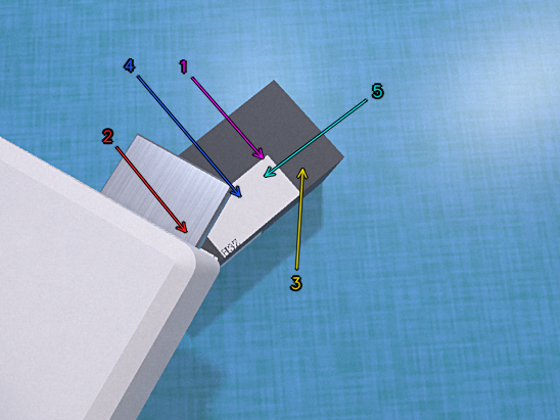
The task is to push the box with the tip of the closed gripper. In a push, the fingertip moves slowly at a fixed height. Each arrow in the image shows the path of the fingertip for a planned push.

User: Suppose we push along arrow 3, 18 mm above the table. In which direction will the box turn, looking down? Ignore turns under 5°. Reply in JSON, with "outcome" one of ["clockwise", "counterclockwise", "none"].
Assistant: {"outcome": "counterclockwise"}
